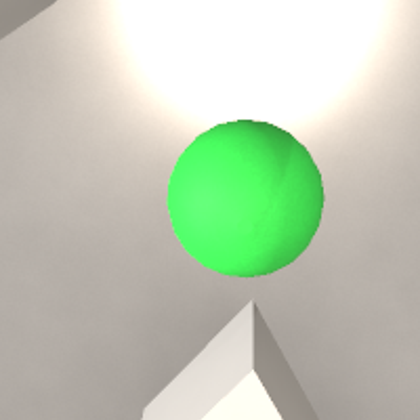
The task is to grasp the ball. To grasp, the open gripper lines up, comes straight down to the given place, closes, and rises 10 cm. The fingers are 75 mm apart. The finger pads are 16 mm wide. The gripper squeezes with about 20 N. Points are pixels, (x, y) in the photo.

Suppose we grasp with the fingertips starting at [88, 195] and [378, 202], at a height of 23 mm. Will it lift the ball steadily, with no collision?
Yes.
